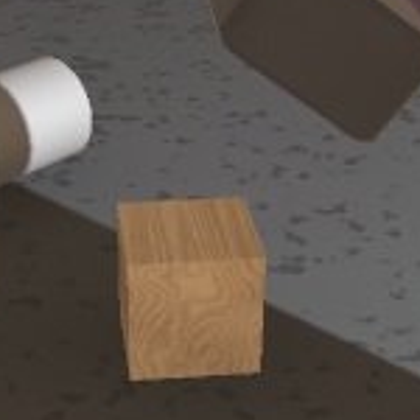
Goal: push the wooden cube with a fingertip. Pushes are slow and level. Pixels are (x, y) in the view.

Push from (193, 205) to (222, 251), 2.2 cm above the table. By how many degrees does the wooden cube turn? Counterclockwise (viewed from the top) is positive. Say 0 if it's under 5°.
-17

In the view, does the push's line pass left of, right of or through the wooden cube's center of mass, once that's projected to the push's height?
Right of it

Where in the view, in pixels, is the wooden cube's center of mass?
(187, 287)

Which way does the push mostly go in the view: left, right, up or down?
down
